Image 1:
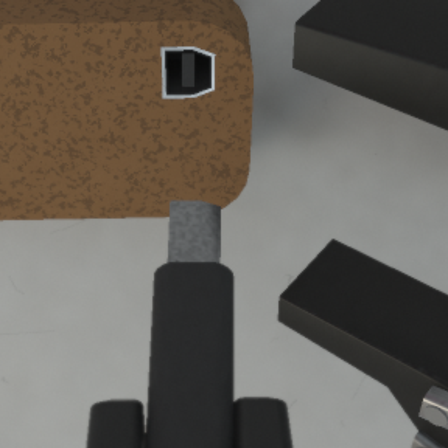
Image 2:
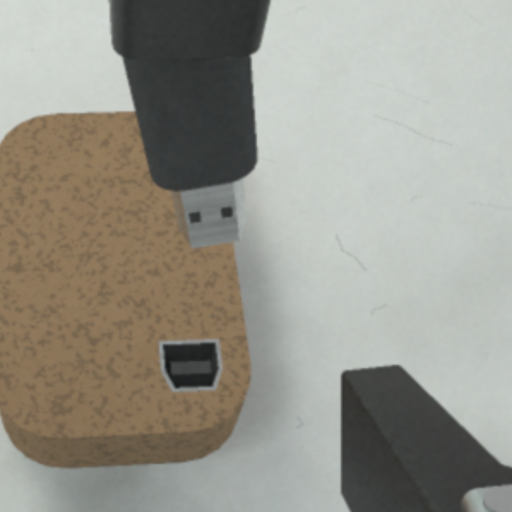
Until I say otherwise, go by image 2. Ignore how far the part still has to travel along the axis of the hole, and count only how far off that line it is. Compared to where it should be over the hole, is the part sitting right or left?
left

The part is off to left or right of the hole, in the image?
Left

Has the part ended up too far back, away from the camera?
No

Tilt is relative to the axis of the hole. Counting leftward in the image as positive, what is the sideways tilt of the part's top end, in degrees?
12°
